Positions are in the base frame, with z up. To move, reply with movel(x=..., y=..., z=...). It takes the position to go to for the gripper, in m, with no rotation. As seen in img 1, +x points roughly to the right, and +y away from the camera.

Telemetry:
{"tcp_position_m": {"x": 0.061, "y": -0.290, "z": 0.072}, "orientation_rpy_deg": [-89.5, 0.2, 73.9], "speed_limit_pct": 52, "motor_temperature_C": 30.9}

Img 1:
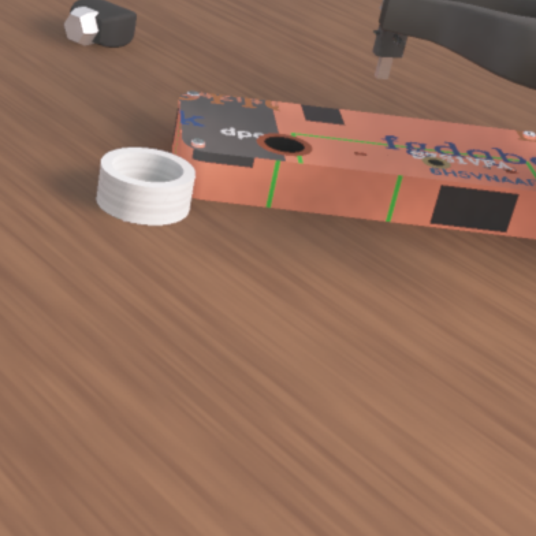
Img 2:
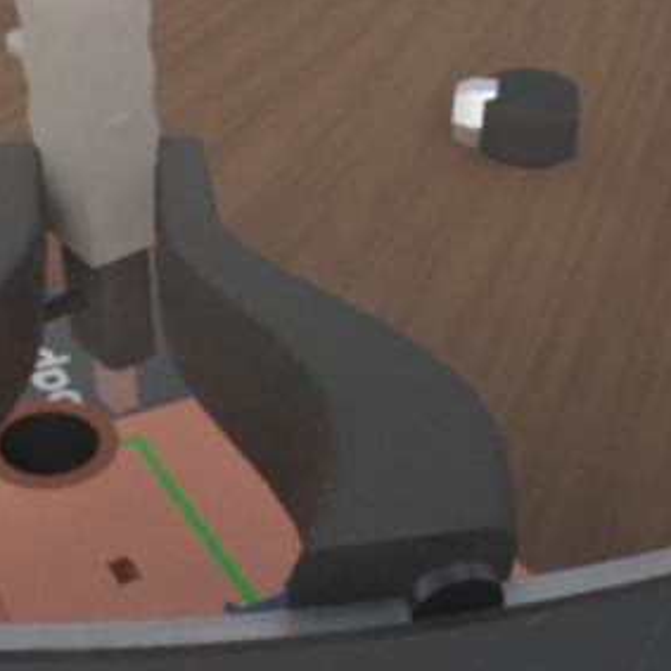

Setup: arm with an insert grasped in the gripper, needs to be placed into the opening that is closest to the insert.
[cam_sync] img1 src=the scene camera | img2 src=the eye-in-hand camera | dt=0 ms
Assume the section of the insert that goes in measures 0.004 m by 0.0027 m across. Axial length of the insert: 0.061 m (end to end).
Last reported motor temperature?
30.9 C
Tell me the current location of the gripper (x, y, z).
{"x": 0.061, "y": -0.290, "z": 0.072}
